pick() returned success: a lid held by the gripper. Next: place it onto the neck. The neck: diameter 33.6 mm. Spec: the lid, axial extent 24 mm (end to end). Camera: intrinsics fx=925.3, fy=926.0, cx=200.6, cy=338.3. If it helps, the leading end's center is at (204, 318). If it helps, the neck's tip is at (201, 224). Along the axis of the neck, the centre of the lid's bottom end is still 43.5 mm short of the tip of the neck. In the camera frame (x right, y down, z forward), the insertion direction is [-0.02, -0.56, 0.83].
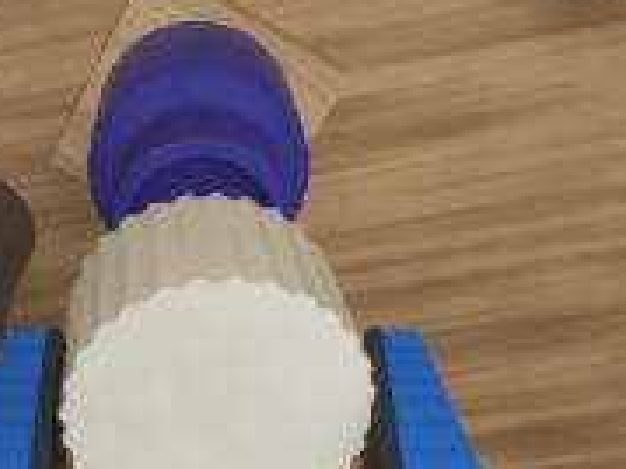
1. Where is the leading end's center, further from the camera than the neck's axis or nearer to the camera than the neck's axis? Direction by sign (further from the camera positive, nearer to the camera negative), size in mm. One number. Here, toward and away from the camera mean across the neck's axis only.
-7.2
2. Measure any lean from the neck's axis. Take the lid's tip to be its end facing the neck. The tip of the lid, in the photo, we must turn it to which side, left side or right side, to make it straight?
right
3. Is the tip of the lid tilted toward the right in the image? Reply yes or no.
no
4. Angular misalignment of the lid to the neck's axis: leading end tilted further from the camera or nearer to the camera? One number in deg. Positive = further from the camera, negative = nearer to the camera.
+1.8
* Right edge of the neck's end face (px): (287, 220)
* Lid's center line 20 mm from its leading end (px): (217, 399)
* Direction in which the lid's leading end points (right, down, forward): [-0.08, -0.53, 0.84]
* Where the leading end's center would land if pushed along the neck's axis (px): (198, 189)
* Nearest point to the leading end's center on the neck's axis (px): (207, 359)
